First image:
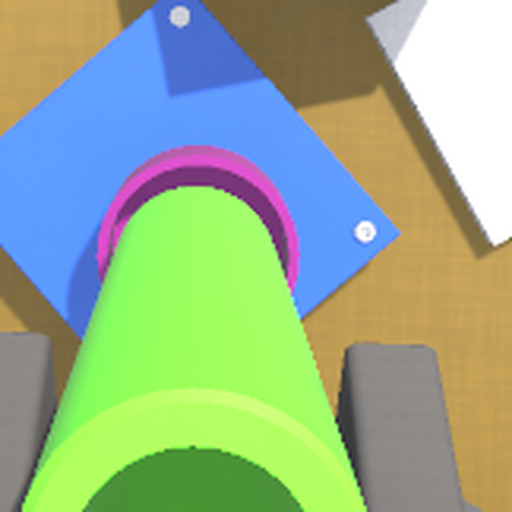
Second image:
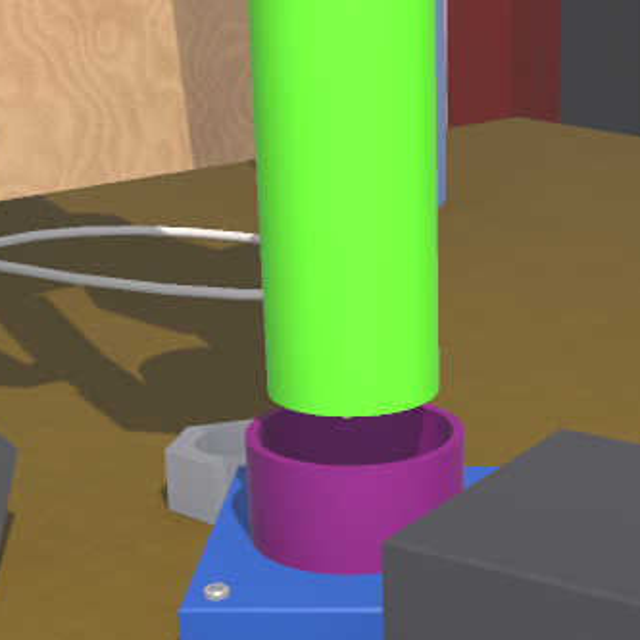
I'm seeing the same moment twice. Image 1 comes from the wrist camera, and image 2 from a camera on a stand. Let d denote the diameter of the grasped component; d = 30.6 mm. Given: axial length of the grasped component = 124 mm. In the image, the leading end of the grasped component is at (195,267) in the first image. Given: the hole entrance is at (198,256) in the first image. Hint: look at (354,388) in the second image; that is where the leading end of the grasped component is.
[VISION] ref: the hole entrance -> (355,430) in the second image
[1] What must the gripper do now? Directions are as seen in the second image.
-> It's lined up and straight, so push it straight in.
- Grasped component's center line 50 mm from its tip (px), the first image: (194,338)
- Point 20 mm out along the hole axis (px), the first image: (197,277)
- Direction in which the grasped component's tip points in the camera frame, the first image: [0.03, -0.01, 1.00]
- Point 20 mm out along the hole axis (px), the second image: (352,324)
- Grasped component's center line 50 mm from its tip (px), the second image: (345,107)
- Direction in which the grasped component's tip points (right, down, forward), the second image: [-0.02, 0.93, 0.36]
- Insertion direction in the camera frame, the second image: [-0.03, 0.93, 0.36]
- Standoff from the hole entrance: 8 mm
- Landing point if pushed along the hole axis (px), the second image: (355,428)
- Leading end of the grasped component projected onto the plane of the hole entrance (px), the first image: (195,259)
